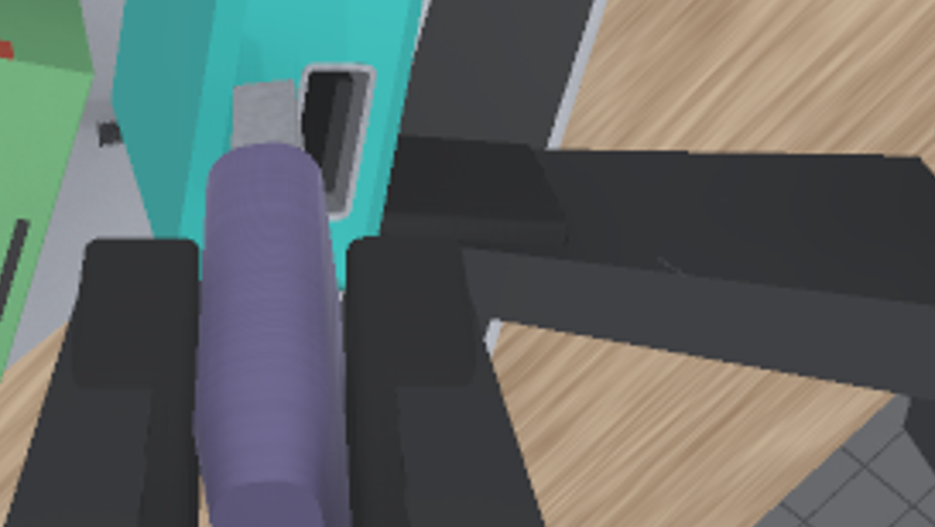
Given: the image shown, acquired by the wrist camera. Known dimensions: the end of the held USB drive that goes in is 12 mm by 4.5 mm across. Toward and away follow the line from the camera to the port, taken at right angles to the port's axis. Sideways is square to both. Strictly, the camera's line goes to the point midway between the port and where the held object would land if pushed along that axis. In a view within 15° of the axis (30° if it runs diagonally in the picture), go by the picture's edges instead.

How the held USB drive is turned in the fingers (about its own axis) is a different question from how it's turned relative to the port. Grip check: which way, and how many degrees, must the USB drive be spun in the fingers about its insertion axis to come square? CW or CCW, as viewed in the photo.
CW 7.3°
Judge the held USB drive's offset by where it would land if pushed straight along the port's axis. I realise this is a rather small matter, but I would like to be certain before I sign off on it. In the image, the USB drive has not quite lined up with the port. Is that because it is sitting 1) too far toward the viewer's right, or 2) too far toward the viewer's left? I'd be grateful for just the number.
2
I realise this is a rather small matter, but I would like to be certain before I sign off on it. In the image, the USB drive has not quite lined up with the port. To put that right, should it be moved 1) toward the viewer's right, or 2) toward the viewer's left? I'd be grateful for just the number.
1
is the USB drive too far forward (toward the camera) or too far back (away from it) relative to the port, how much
too far forward, 3 mm
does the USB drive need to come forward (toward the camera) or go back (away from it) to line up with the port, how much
back, 3 mm
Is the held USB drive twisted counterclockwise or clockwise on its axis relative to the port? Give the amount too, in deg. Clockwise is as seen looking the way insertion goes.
16.6° counterclockwise
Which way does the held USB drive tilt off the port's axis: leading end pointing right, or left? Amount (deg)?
12.4° right
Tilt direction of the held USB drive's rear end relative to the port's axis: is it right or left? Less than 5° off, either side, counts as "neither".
left
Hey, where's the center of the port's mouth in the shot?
(326, 142)
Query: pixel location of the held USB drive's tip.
(274, 151)
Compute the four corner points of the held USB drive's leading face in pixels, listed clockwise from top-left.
(233, 84), (294, 76), (314, 216), (254, 223)
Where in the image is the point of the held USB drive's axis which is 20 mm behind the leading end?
(274, 316)
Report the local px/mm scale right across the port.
13.3
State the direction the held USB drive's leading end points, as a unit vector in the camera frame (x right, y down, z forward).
[-0.01, -0.35, 0.94]
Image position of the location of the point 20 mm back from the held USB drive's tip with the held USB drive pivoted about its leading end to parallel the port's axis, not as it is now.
(344, 307)
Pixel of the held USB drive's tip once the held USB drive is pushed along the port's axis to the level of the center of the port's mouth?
(268, 138)
